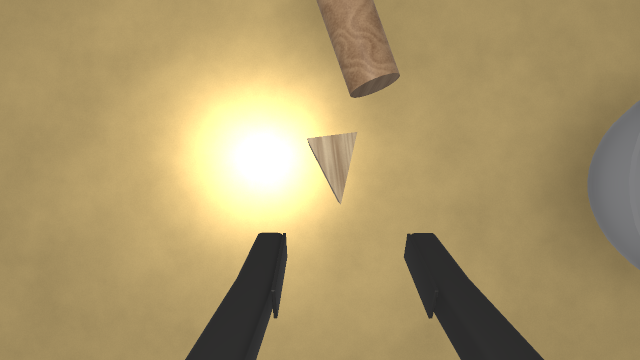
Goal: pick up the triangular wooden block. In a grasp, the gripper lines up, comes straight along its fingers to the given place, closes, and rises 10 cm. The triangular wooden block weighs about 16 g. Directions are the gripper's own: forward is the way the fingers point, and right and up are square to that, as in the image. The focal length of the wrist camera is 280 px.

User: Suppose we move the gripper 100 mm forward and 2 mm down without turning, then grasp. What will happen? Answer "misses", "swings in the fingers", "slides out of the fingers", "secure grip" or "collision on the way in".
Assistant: secure grip
